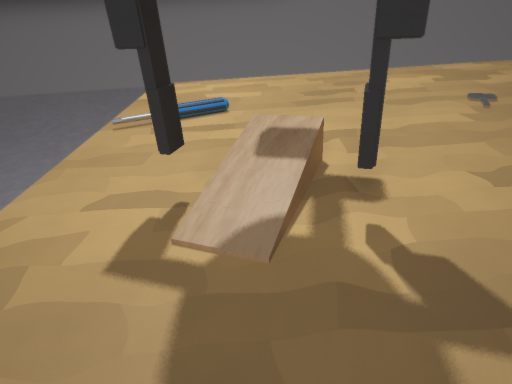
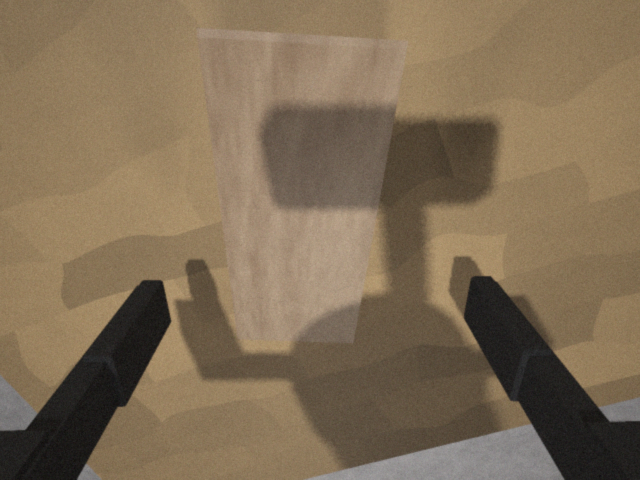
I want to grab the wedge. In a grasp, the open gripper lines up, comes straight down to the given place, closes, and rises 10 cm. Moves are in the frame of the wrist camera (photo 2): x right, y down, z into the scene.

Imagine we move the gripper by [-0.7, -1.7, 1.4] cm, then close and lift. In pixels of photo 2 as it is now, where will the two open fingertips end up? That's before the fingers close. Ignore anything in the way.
[162, 247] and [432, 244]

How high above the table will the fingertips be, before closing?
1.3 cm

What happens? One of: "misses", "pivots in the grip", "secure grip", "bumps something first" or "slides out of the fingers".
secure grip

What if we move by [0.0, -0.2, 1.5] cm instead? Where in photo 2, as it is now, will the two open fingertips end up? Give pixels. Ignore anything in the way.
[184, 288] and [450, 285]

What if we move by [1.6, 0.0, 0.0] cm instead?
[215, 301] and [513, 297]

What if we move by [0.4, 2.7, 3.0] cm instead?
[206, 356] and [446, 353]
